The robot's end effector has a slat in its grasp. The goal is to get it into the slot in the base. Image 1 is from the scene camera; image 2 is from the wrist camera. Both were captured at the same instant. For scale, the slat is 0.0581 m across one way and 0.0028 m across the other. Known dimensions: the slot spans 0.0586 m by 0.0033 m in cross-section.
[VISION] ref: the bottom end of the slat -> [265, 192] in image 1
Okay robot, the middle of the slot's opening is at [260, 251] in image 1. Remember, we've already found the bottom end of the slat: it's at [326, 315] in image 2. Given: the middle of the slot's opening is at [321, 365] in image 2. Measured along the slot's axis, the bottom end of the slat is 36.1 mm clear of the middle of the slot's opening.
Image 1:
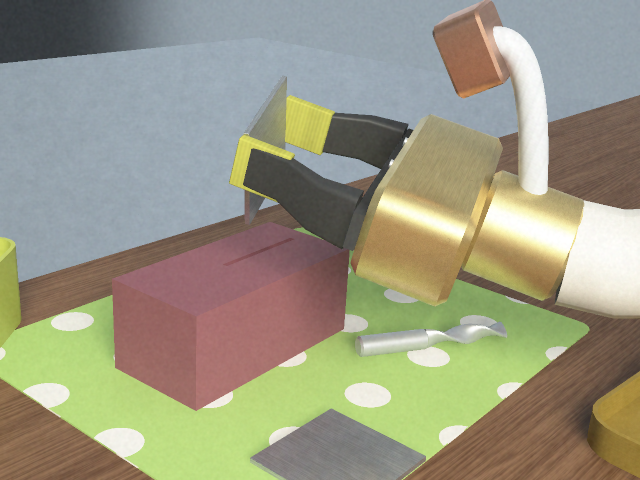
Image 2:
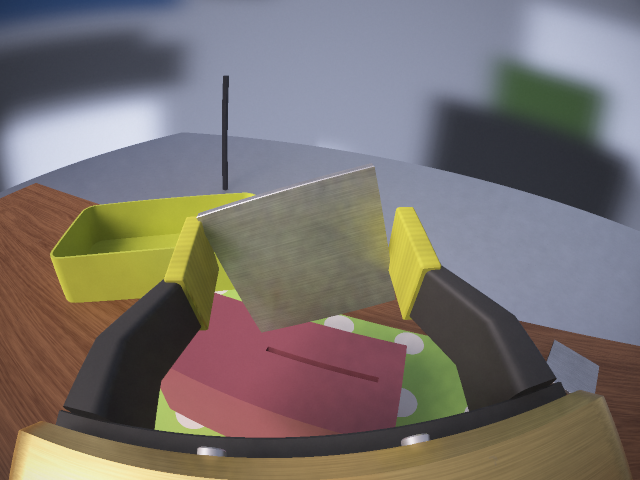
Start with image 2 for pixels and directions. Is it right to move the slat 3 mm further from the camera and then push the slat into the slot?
Not yet. Tilt the slat's upper end 18° to the right and 10° further from the camera, pivoting on its leading end. Roll it 22° clockwise, as seen from its upper end. Then make that move, and guide it straight in.
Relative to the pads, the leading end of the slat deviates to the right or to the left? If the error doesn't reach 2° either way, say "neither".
Right
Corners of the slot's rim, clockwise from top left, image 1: [222, 264], [290, 237], [294, 239], [226, 266]
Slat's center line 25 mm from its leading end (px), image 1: [265, 156]
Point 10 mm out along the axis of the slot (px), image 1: [260, 235]
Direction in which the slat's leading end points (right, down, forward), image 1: [-0.05, 0.74, 0.67]
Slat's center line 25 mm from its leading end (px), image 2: [310, 271]
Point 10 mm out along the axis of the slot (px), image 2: [322, 352]
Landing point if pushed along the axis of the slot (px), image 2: [319, 369]
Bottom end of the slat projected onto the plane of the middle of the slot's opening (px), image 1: [263, 252]
